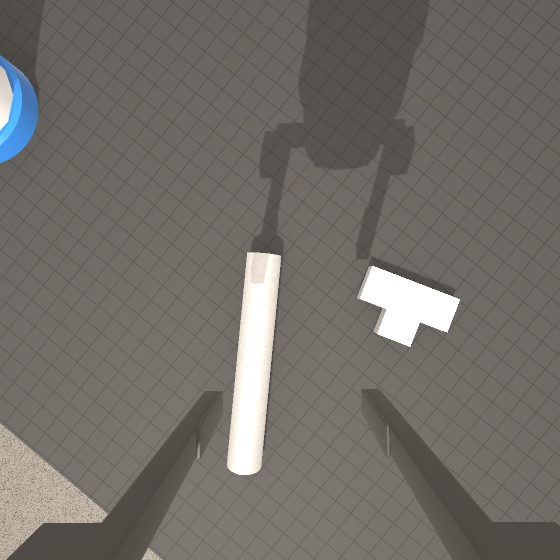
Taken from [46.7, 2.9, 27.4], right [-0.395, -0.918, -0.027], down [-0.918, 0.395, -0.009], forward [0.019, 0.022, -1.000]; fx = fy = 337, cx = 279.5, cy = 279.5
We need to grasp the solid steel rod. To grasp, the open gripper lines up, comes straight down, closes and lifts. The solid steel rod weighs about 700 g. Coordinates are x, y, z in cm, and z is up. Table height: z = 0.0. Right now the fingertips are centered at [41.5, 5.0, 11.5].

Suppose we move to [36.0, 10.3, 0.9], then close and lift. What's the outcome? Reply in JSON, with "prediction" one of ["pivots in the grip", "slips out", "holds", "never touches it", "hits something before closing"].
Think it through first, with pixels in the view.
Open fingertips: [215, 446] and [298, 445]
Their height above the table: 0.9 cm
Way in: clear.
The fingers overlap it by 1.7 cm from their tips.
Width at the pads: 2.6 cm
Once gripped, the pads press on it head-on.
Weight: about 700 g
Center of mass: [254, 359], 6.9 cm horizontally from the middle of where it's gripped
That's more twist than the pads can resist.
Answer: {"prediction": "pivots in the grip"}

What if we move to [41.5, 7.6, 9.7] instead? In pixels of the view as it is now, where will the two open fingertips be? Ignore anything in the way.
[185, 409] and [309, 407]

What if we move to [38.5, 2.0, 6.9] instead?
[303, 404] and [412, 402]

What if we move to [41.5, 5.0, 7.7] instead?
[235, 380] and [347, 378]

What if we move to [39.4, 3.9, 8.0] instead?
[268, 408] and [382, 407]
